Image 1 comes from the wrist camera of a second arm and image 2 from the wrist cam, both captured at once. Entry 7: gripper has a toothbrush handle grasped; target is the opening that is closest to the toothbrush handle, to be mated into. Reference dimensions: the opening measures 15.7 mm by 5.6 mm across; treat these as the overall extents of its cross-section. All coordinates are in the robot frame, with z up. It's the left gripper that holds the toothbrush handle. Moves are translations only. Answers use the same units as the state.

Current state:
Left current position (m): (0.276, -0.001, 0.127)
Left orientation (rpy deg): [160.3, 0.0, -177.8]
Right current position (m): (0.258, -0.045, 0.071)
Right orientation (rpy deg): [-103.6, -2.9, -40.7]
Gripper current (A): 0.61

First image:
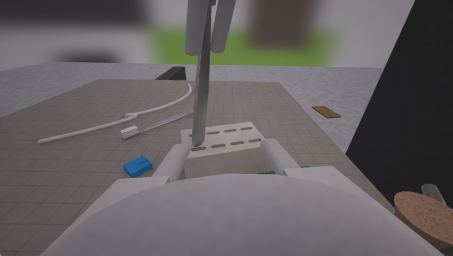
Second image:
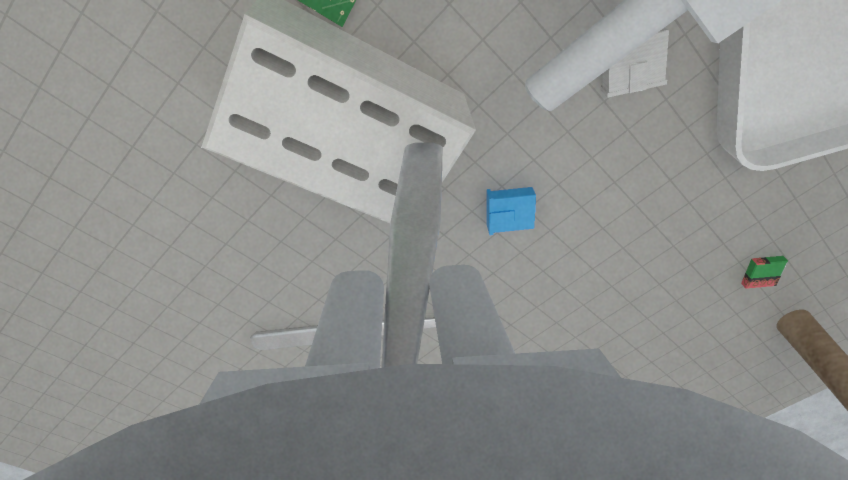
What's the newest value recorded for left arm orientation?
[160.3, 0.0, -177.8]

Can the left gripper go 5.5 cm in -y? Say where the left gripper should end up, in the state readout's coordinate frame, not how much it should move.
(0.276, -0.056, 0.127)
